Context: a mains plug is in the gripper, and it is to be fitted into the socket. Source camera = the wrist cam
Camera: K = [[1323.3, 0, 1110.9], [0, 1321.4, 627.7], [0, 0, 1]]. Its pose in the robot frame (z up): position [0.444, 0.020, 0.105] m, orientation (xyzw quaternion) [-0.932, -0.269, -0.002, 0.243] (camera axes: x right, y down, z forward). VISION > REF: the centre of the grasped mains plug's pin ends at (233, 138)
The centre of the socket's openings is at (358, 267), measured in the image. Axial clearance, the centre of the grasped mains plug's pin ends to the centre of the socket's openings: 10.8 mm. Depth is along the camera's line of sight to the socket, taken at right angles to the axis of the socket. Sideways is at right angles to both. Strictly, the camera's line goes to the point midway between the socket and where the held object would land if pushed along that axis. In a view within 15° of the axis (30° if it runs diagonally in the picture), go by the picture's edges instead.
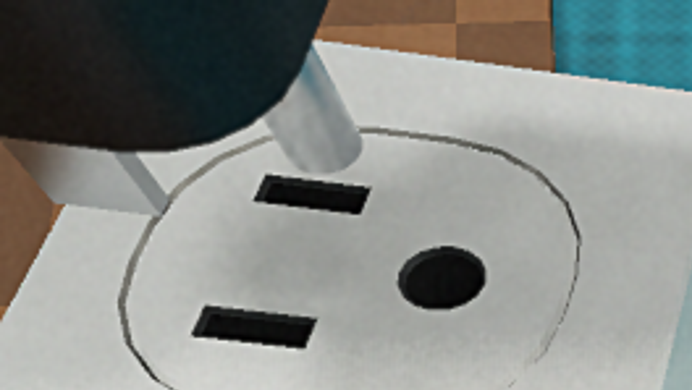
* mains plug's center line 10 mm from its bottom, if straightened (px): (156, 7)
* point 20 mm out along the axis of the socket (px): (235, 35)

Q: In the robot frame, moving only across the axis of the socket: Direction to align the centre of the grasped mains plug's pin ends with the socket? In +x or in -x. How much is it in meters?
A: 0.004 m +x

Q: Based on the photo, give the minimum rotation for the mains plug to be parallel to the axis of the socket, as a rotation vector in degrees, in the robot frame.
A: [-3, -2, 0]

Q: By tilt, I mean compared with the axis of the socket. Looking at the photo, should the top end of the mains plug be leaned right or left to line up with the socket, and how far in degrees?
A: Right, 2°
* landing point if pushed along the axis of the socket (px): (299, 253)
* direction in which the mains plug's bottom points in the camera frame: [-0.14, 0.39, 0.91]

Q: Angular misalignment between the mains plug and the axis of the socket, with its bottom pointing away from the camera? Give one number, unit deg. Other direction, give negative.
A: +3

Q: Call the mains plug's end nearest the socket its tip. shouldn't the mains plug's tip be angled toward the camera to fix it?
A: yes
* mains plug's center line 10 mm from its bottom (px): (153, 15)

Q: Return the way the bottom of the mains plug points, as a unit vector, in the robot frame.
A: [-0.04, 0.06, -1.00]
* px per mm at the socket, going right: 14.8

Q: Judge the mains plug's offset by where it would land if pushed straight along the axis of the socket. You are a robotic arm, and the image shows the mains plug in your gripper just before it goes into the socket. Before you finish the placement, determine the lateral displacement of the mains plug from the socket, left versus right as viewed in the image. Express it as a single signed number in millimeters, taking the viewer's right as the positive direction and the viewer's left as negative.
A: -3 mm

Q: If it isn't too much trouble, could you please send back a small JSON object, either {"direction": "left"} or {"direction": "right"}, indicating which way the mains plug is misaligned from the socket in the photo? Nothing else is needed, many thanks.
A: {"direction": "left"}

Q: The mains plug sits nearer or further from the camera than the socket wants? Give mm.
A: Further, 3 mm.
